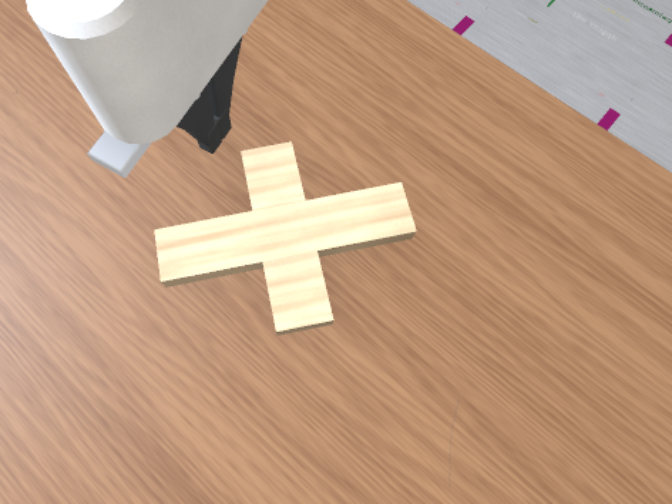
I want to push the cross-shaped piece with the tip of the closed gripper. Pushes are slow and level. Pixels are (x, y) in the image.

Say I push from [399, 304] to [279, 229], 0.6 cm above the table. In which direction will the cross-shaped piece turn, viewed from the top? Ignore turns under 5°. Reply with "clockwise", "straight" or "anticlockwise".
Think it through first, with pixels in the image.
In the image, it goes mostly left.
The center of mass is at [284, 234].
The push's line passes through the center of mass.
Pushing left, through the center of mass, slides it with almost no turn.
Answer: straight
